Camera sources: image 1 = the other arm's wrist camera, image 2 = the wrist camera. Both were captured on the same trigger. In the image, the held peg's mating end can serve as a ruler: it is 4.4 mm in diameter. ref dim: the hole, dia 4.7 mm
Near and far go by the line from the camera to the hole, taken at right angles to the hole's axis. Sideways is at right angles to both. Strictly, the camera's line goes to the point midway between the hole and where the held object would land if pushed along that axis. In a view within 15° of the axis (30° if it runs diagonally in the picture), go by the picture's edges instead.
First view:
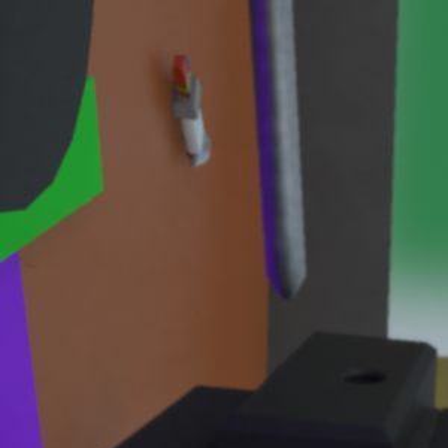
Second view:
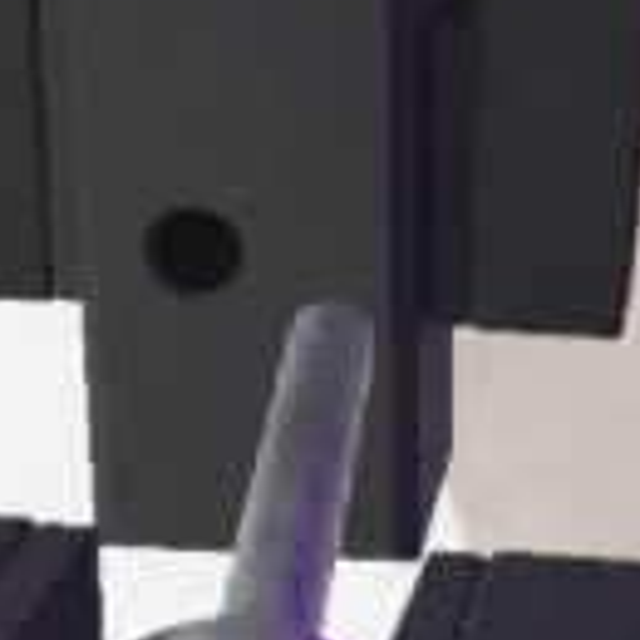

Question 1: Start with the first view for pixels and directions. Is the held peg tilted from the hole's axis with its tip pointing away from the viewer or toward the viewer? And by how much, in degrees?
5 deg toward

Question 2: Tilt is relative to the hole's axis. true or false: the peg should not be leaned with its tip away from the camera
false

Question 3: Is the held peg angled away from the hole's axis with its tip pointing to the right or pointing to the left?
Right

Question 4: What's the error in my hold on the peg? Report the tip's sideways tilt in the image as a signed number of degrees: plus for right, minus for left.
2°

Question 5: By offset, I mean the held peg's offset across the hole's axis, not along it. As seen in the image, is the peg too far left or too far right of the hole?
Too far left

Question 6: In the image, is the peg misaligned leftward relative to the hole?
Yes
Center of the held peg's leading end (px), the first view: x=287, y=297
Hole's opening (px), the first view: x=363, y=376
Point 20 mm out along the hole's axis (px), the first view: x=365, y=212
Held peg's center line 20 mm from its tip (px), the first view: x=276, y=118
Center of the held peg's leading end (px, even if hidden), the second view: x=338, y=317
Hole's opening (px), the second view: x=196, y=254
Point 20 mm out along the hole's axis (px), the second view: x=115, y=395
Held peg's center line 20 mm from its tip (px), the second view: x=296, y=503
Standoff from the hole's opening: 9.1 mm
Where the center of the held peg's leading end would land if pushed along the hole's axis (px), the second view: x=363, y=257
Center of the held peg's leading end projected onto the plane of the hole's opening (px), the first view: x=288, y=370
